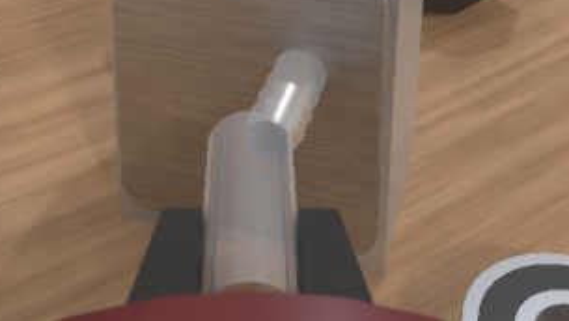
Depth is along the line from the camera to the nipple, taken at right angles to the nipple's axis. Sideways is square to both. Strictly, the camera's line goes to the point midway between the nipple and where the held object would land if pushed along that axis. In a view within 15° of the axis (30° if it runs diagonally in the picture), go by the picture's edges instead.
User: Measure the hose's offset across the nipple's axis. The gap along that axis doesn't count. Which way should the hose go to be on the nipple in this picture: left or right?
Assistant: right
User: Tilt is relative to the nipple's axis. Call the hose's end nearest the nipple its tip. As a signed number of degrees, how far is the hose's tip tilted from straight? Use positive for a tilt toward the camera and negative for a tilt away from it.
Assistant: -7°
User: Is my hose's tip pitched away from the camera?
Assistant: Yes.
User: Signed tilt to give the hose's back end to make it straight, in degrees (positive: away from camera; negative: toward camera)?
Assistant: +7°
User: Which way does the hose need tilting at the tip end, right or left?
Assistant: Right
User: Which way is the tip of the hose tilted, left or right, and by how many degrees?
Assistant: Left, 16 degrees
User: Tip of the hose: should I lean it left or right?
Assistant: Right.
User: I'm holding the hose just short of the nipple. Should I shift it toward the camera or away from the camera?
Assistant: I should shift it toward the camera.
